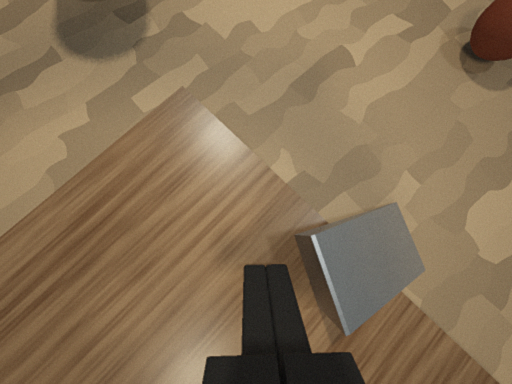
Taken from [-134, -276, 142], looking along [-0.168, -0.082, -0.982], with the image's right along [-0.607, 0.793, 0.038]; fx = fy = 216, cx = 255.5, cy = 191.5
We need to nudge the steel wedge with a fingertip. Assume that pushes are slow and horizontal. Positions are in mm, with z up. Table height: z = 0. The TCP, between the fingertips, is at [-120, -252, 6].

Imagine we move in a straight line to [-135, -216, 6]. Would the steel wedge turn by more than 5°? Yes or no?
Yes

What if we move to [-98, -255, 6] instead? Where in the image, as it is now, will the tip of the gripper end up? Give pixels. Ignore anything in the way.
[237, 303]

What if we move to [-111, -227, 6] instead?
[289, 314]

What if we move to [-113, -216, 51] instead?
[338, 374]

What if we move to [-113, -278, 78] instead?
[196, 286]
